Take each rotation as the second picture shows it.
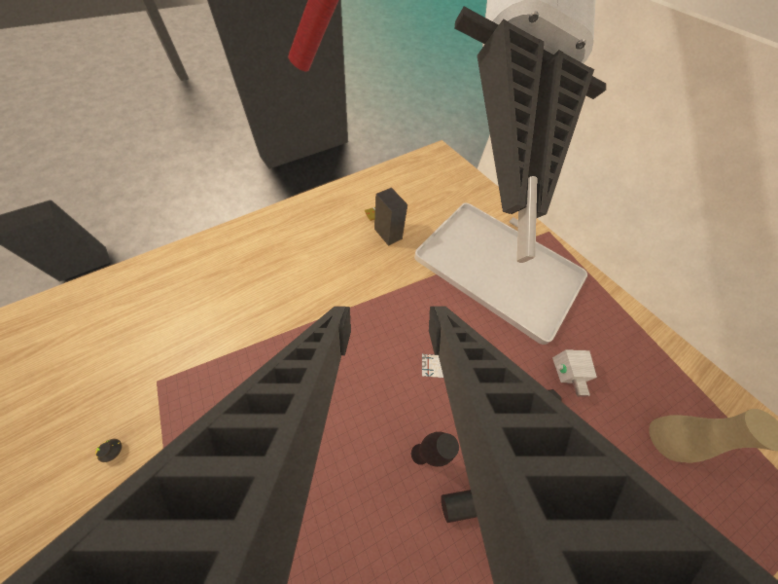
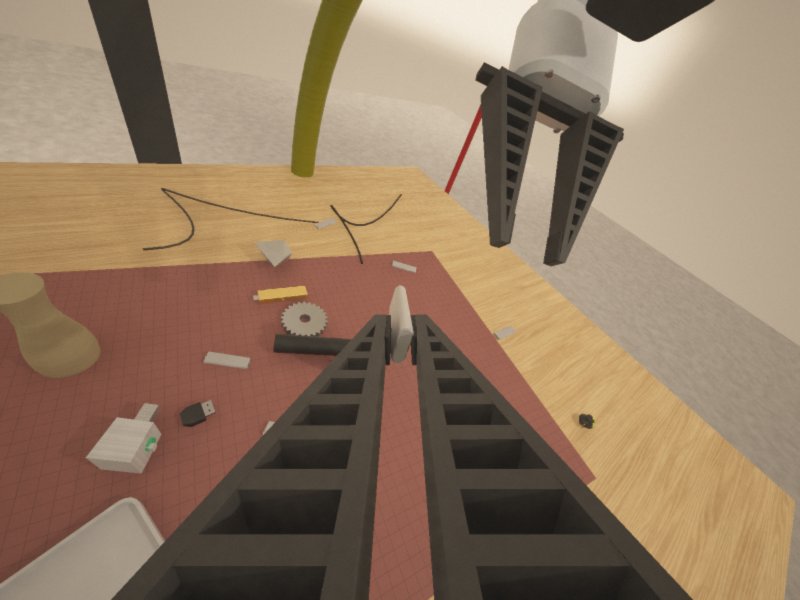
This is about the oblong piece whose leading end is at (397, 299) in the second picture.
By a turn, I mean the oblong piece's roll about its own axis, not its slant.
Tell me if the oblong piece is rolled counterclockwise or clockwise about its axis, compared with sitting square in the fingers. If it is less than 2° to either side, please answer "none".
clockwise

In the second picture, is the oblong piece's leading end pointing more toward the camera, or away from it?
away

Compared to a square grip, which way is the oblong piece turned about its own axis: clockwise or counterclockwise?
clockwise
